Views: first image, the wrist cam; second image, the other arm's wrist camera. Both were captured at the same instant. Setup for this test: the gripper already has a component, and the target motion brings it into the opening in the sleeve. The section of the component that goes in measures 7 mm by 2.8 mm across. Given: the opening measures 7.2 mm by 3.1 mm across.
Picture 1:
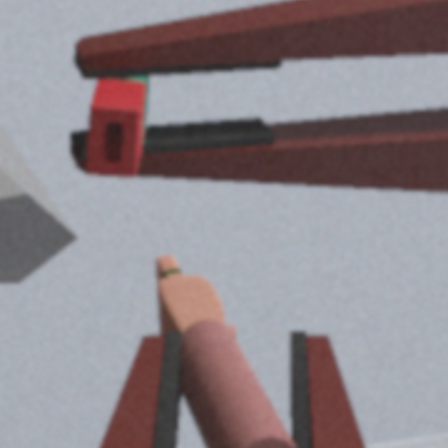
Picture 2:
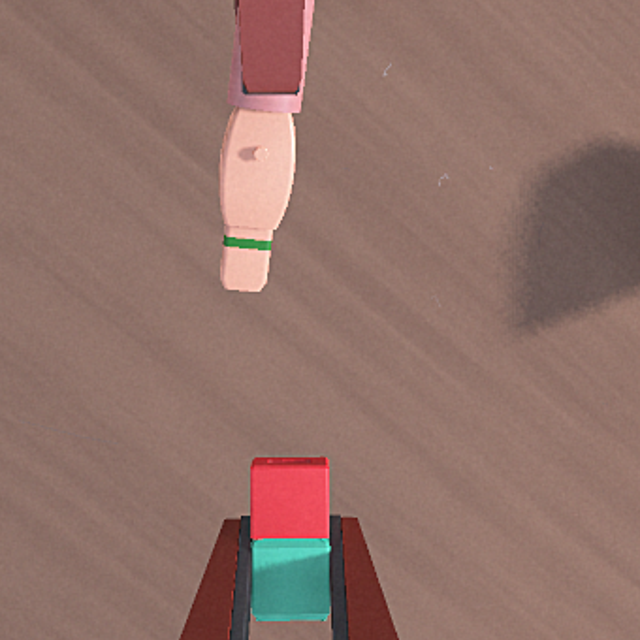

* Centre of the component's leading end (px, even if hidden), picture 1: (164,274)
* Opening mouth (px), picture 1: (113,142)
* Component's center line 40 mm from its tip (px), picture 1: (230,409)
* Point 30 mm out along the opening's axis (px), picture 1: (91,235)
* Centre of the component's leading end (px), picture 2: (241,288)
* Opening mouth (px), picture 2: (289,461)
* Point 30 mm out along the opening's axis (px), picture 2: (287,271)
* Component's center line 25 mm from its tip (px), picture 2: (261,122)
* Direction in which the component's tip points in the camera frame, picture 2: [-0.13, 0.97, 0.21]
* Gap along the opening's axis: 27.6 mm
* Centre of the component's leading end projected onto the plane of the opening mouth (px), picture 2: (243,474)
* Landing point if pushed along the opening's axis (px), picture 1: (175,185)
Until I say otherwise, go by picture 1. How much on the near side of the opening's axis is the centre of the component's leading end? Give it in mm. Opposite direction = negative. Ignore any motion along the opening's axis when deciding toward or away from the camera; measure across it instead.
-5.7
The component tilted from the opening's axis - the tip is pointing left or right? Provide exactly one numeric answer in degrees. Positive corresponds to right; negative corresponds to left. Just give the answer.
-13
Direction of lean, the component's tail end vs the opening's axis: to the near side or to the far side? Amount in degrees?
Near side, 10°
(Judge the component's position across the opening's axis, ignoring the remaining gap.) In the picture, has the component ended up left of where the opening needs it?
No
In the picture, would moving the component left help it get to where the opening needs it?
Yes
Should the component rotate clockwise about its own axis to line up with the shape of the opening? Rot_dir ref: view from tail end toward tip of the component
Yes
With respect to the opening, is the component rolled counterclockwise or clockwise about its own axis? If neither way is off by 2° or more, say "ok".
Counterclockwise
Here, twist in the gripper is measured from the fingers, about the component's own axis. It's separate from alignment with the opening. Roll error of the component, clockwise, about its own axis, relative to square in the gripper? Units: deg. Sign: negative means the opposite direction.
-3
